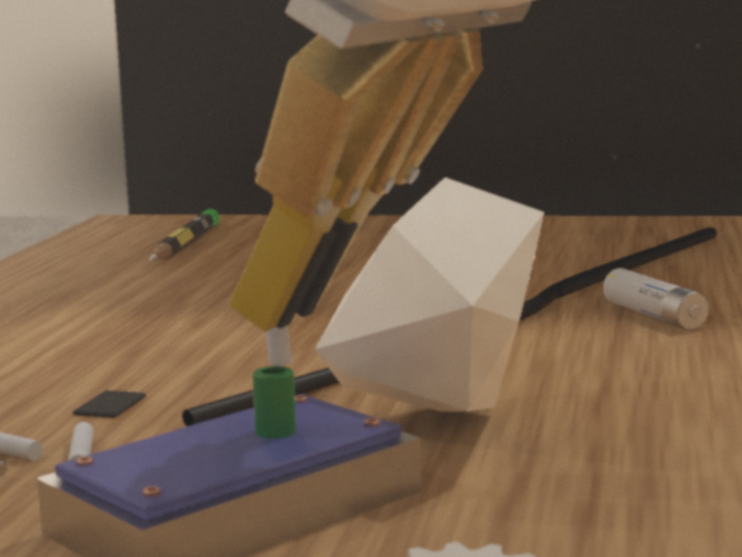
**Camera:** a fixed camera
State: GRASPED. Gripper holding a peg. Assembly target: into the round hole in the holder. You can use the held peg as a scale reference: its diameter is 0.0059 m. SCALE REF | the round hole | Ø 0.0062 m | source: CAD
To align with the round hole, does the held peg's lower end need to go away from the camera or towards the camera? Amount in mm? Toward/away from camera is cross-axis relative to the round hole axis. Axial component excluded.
3.3 mm towards
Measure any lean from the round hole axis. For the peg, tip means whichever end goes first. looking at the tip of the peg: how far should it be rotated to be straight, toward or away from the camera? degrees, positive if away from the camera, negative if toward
-5°
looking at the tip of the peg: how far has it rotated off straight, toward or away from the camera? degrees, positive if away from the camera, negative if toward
+5°
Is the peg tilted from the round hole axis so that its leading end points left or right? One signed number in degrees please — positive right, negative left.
4
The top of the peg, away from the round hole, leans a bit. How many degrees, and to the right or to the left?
4° to the left
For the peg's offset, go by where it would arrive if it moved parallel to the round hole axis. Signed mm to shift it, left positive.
2.1 mm
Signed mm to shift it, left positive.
2.1 mm
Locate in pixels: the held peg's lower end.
(280, 361)
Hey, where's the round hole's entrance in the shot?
(272, 371)
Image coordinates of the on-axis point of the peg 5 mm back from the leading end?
(278, 343)
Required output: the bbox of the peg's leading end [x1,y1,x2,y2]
[269, 357, 291, 365]
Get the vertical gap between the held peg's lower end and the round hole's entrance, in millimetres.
1.5
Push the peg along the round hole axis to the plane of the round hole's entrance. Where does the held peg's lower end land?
(280, 367)
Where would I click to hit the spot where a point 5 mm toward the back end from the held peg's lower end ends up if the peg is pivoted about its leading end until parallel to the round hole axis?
(279, 343)
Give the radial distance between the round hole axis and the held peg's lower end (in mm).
3.9
